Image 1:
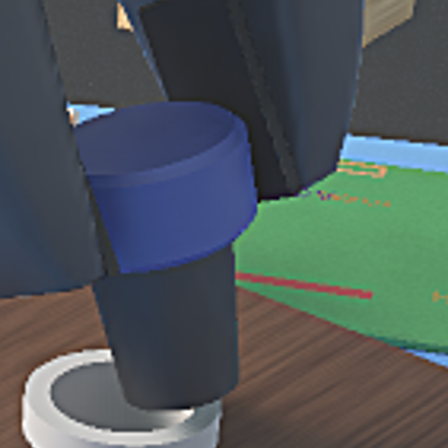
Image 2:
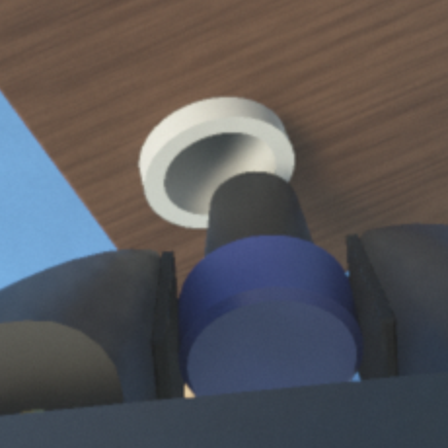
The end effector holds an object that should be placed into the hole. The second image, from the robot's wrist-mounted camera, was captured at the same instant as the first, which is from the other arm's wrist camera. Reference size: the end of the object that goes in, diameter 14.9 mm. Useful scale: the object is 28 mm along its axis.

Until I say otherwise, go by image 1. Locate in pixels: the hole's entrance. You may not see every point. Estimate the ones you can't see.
(122, 396)

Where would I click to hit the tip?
(181, 384)

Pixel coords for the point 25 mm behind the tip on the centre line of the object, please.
(144, 162)

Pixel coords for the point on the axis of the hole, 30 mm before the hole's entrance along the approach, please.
(145, 132)

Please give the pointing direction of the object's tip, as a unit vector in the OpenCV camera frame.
[0.21, 0.86, 0.47]

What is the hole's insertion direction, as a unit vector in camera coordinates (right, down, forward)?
[-0.01, 0.84, 0.53]

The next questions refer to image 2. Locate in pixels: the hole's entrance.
(220, 175)

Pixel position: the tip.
(253, 207)

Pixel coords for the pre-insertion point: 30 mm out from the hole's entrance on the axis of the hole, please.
(279, 364)

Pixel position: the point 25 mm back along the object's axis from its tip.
(270, 344)

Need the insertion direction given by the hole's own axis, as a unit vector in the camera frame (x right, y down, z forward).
[-0.25, -0.62, 0.75]

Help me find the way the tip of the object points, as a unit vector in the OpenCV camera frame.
[-0.08, -0.50, 0.86]

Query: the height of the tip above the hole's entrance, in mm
2.7 mm

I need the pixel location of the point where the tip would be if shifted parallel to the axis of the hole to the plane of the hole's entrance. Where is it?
(249, 193)

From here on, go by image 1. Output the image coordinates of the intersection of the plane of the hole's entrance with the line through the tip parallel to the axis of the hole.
(178, 406)

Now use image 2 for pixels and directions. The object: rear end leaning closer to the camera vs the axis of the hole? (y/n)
yes

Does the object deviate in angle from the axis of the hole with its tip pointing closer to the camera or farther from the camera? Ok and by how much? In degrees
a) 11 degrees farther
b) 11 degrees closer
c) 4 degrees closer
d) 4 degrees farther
a

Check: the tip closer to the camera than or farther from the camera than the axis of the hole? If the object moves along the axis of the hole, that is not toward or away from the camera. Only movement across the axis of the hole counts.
farther

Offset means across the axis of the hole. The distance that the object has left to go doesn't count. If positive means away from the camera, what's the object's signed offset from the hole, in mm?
+5.3 mm

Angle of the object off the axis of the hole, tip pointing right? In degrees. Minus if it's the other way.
8

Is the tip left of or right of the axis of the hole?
right

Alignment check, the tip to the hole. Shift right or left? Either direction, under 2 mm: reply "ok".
left

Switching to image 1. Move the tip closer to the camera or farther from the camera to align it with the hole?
farther

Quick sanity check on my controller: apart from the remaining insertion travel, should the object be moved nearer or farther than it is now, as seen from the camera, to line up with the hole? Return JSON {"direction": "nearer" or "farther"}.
{"direction": "farther"}
